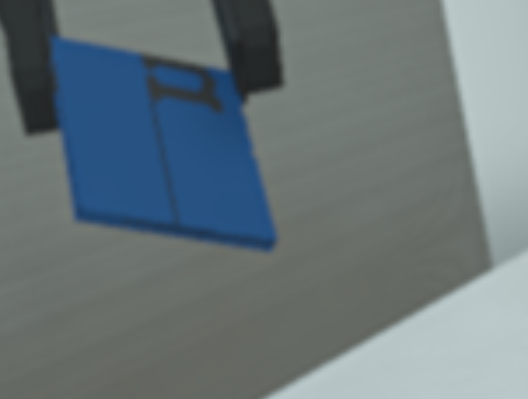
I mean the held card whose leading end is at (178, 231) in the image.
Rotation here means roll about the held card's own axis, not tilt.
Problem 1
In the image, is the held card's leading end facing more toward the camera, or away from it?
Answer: toward
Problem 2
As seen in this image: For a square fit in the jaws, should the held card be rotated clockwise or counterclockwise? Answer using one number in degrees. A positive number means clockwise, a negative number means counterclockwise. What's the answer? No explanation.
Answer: -26
